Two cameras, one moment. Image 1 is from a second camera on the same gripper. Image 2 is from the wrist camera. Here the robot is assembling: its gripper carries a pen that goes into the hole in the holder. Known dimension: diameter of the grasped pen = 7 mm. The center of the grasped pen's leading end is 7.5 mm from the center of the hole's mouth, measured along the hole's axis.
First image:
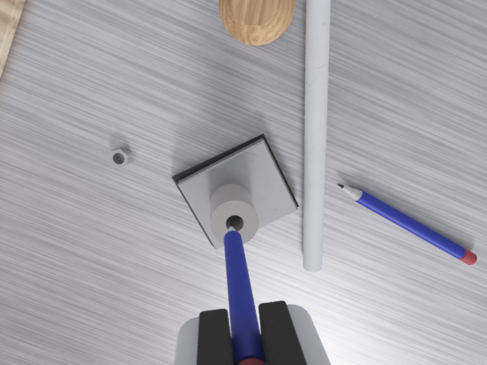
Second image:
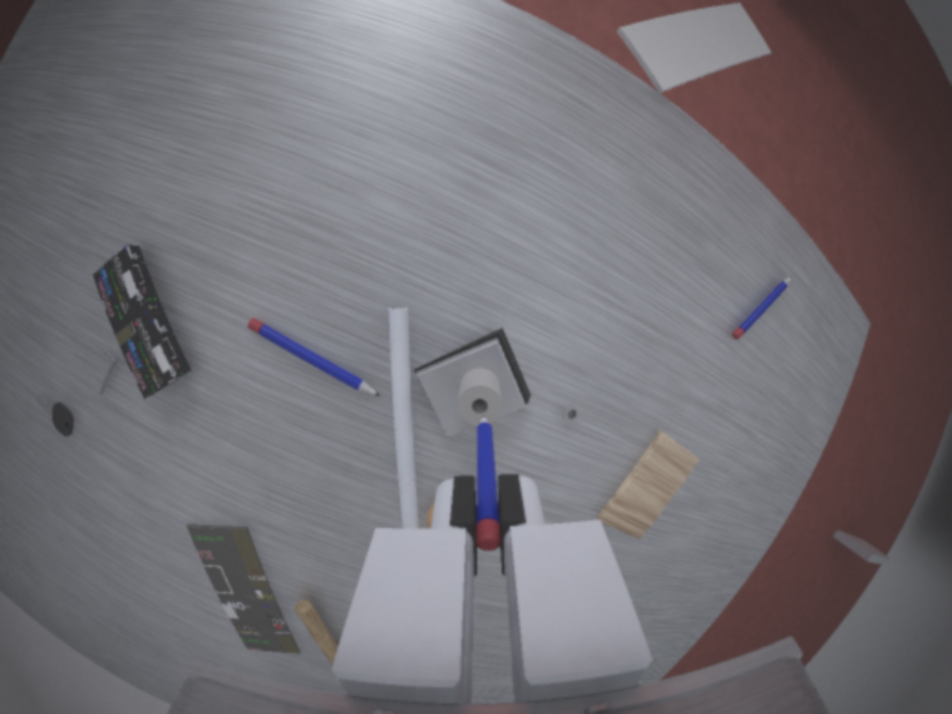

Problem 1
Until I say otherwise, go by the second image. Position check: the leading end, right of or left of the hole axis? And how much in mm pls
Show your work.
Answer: Leading end at [484, 416], hole at [479, 406]
Gap along the axis ≈ 7.5 mm
Pushed straight in, it lands at [483, 410]
Its miss has a component of 4.0 px right
Scale that way ≈ 2.04 px/mm
Offset = 4.0 / 2.04 = 2.0 mm
So: right, 2.0 mm
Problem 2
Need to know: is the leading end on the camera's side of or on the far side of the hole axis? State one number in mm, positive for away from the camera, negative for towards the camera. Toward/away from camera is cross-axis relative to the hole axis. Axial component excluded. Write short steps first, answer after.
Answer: The second image: leading end at [484, 416], hole at [479, 406]
The first image: leading end at [230, 226], hole at [234, 223]
Let g be the gap along the axis, d the offset away from the second image's camera, and s the offset to the right in the second image
s ≈ 2.0 mm
In the second image it looks 4.9 mm out along the axis: 0.39 g + 0.92 d - 0.01 s = 4.9
In the first image it looks 0.7 mm out along the axis: 0.38 g - 0.92 d - 0.08 s = 0.7
Solving: g = 7.5 mm, d = 2.2 mm
So: +2.2
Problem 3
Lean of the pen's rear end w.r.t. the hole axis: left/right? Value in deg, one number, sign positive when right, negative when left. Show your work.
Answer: Leading end at [484, 416]
50 mm back along its center line: [486, 474]
If it were straight, that would be at [485, 473]
The difference has a component of 0.9 px right
At about 2.77 px/mm, that's 0.9 / 2.77 = 0.3 mm
Its rear end leans asin(0.3 / 50) = 0° that way
So: 0
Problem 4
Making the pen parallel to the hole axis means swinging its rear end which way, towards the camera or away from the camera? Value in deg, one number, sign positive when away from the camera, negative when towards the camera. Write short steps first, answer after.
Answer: Leading end at [484, 416]
50 mm back along its center line: [486, 474]
If it were straight, that would be at [485, 473]
The difference has a component of 0.5 px away from the camera
At about 2.3 px/mm, that's 0.5 / 2.3 = 0.2 mm
Its rear end leans asin(0.2 / 50) = 0° that way
So: 0
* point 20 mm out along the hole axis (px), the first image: [238, 242]
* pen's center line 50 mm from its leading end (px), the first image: [239, 291]
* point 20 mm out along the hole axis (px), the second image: [479, 423]
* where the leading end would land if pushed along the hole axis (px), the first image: [229, 219]
